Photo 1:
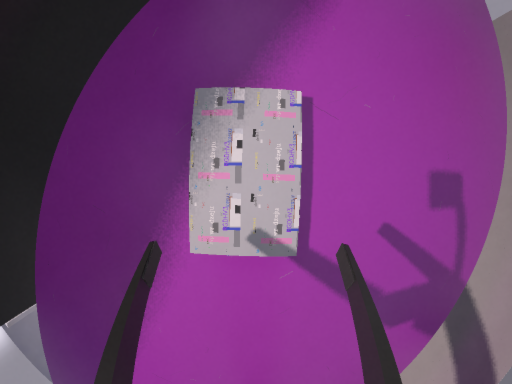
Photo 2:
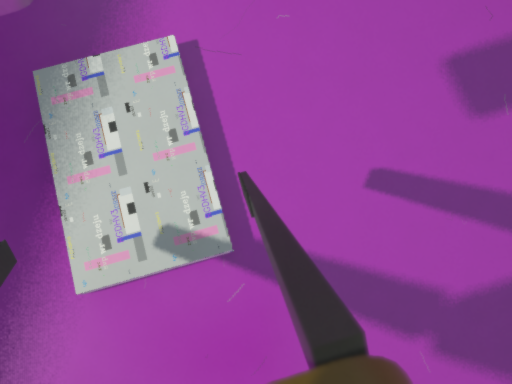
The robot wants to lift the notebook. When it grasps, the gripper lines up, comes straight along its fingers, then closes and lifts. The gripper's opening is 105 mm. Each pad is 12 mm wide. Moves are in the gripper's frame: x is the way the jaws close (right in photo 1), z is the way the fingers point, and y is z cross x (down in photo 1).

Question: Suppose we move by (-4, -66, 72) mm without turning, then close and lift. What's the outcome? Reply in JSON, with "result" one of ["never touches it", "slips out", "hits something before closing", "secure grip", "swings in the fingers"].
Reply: {"result": "never touches it"}

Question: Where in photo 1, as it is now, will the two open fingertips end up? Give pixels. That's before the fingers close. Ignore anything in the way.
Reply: (169, 97) and (322, 99)

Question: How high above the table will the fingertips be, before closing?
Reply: 41 mm
